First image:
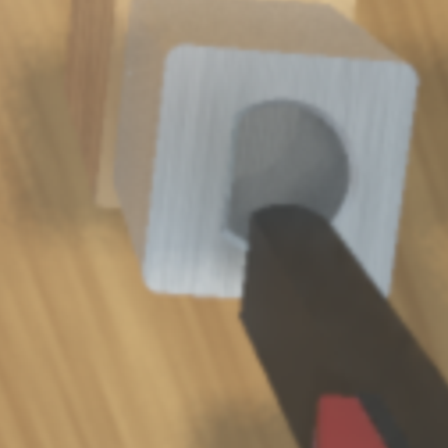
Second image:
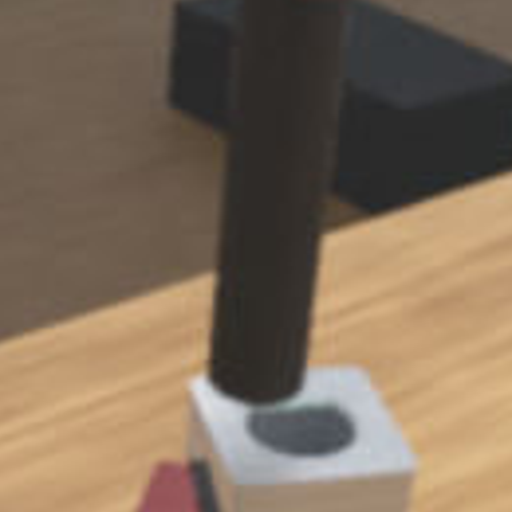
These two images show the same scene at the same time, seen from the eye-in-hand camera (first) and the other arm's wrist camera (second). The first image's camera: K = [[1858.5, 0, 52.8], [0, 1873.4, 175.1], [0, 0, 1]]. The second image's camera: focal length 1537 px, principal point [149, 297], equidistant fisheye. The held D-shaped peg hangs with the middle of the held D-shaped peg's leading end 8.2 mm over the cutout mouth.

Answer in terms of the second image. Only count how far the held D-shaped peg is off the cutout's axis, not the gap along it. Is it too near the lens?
Yes
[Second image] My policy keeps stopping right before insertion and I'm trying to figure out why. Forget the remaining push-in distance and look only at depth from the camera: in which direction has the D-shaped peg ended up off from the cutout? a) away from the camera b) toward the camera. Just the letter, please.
b
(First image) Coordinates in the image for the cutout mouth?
[279, 178]
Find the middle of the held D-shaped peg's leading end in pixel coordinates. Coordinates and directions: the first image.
[281, 267]
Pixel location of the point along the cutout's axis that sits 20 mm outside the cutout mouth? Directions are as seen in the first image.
[311, 225]
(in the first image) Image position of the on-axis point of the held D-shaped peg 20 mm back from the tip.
[314, 324]
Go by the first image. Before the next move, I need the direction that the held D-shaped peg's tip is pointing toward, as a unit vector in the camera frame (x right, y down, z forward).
[-0.05, -0.24, 0.97]
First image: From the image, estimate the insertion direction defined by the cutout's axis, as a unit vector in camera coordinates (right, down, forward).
[-0.05, -0.24, 0.97]
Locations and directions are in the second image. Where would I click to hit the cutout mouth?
[301, 422]
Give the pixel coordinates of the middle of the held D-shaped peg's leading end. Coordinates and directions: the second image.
[255, 380]
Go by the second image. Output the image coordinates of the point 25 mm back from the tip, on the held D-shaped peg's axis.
[271, 229]
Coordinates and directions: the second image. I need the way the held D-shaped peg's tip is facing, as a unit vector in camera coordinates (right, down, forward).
[-0.05, 0.87, 0.50]
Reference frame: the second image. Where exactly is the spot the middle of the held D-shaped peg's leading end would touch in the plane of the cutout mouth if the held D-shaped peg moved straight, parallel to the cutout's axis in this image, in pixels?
[250, 426]
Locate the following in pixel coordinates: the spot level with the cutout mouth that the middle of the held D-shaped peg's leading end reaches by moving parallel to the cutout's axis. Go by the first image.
[269, 246]
